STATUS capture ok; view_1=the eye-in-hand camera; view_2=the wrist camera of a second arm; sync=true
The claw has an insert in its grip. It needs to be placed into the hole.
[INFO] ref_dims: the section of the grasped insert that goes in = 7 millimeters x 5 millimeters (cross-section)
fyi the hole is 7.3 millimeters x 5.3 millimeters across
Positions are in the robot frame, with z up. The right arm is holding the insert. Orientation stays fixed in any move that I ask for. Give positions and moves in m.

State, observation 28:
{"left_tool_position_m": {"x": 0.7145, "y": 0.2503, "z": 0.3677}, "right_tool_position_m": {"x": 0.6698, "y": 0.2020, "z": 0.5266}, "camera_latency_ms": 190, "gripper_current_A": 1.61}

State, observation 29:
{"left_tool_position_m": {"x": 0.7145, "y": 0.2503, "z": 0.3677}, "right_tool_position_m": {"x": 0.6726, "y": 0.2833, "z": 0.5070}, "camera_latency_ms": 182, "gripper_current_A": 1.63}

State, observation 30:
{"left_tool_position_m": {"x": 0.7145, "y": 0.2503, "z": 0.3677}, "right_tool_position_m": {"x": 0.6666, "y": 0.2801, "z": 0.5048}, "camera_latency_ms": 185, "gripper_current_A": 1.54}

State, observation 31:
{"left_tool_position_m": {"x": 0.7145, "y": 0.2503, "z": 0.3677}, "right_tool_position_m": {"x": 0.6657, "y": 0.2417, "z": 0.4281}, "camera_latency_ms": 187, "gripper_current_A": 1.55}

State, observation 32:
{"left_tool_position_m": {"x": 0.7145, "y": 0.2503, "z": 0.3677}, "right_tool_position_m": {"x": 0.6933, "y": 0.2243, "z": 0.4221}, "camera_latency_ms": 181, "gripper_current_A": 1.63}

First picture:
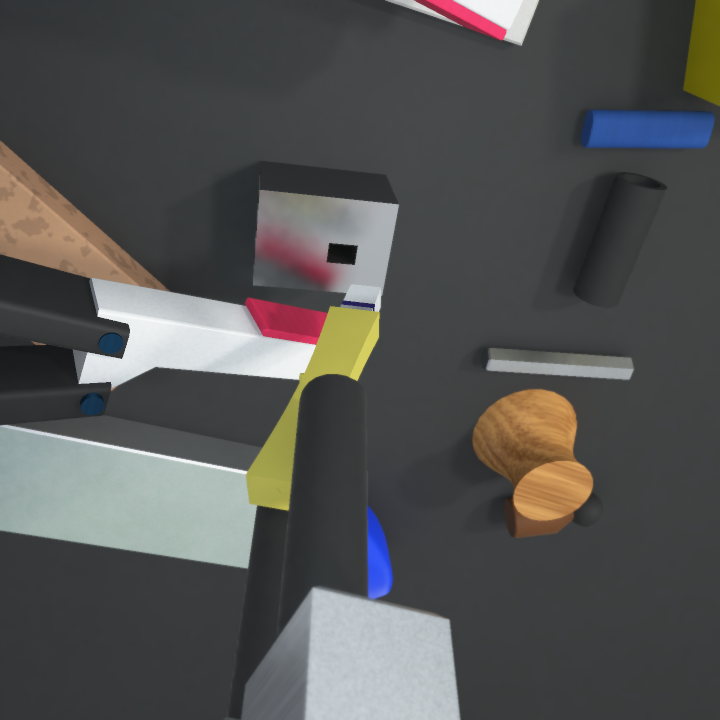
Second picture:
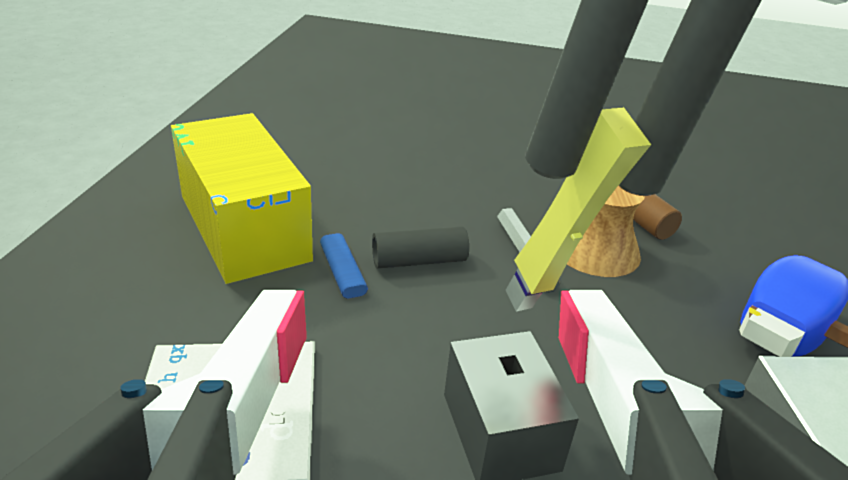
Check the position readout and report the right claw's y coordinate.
0.2243 m
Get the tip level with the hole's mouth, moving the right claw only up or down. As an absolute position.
{"x": 0.6933, "y": 0.2243, "z": 0.4011}
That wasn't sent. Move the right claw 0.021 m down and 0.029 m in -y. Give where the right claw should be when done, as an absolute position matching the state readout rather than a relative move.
{"x": 0.6933, "y": 0.1953, "z": 0.4011}
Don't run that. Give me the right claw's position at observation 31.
{"x": 0.6657, "y": 0.2417, "z": 0.4281}
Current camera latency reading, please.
181 ms
